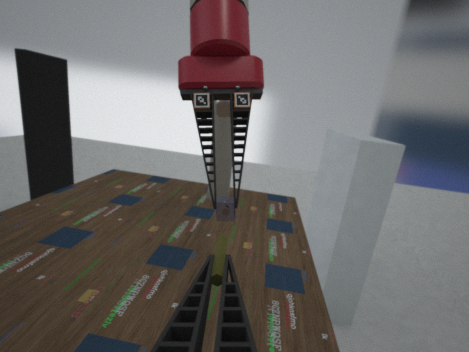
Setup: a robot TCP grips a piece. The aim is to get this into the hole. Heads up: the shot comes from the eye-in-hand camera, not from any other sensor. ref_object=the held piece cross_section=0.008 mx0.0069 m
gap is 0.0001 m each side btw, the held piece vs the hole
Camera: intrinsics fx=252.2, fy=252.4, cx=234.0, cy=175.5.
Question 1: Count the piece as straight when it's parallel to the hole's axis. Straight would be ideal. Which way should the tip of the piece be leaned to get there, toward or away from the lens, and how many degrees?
Away from the lens, 3°
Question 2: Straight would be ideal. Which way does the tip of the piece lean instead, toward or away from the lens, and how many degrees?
Toward the lens, 3°
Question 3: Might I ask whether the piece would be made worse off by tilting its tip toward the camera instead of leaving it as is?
Yes
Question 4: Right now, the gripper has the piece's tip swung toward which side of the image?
Right
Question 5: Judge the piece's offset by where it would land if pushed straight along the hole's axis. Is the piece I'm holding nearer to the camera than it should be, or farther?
It's nearer than it should be.
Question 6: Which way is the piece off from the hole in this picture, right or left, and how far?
Left, 3.5 mm
